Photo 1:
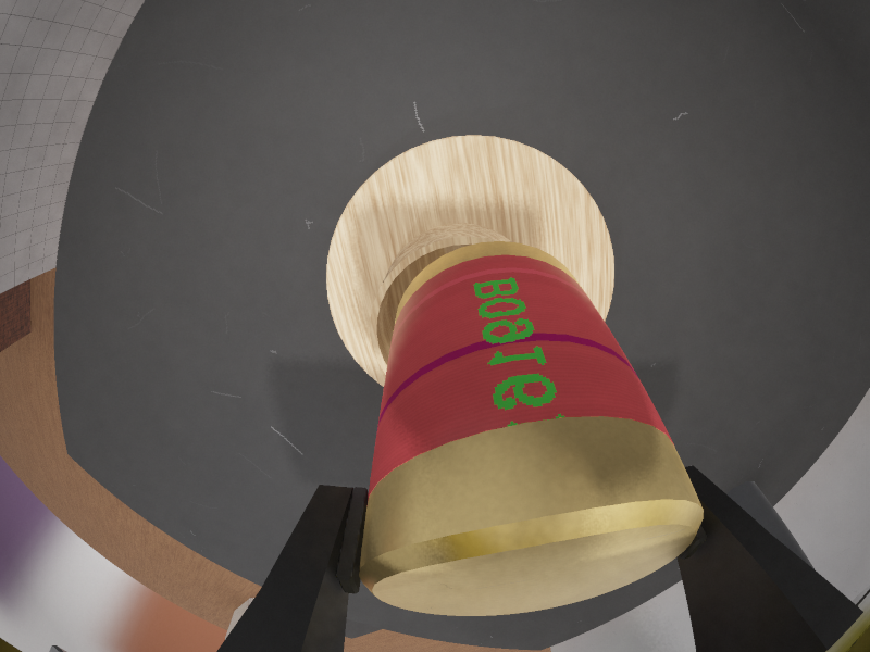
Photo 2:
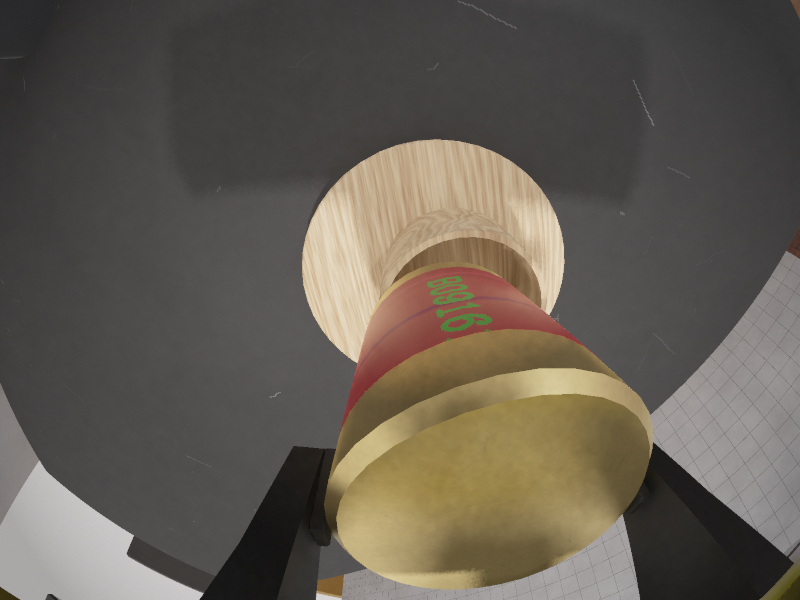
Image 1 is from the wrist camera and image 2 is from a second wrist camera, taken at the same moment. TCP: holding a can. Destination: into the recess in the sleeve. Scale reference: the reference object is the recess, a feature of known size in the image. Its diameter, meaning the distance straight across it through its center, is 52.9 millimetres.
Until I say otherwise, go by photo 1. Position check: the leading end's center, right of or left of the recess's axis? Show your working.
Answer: Leading end at x=492, y=328, recess at x=466, y=333
Gap along the axis ≈ 7.9 mm
Pushed straight in, it lands at x=488, y=317
Its miss has a component of 24.7 px right
Scale that way ≈ 3.44 px/mm
Offset = 24.7 / 3.44 = 7.2 mm
=> right
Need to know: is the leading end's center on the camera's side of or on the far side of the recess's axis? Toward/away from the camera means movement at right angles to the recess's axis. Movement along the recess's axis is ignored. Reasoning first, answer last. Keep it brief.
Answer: Photo 1: leading end at x=492, y=328, recess at x=466, y=333
Photo 2: leading end at x=449, y=342, recess at x=465, y=315
Let g be the gap along the axis, d the offset away from photo 1's camera, and s the offset to the right in photo 1
s ≈ 7.2 mm
In photo 1 it looks -0.1 mm out along the axis: 0.43 g + 0.9 d - 0.07 s = -0.1
In photo 2 it looks 6.5 mm out along the axis: 0.54 g - 0.84 d - 0.07 s = 6.5
Solving: g = 7.8 mm, d = -3.3 mm
=> camera's side
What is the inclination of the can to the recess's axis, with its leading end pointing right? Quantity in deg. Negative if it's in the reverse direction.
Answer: 3
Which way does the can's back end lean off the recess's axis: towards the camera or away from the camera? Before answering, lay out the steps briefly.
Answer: If it were straight, the can would be seen about 26° from end-on
It's seen about 37° from end-on
Its back end leans 37 - 26 = 11° away from the camera, so its leading end points towards the camera
=> away
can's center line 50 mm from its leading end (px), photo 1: x=524, y=502
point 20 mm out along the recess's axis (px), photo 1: x=473, y=368
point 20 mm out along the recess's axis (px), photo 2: x=477, y=352
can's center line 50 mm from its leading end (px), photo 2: x=484, y=455
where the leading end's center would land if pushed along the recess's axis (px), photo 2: x=446, y=328
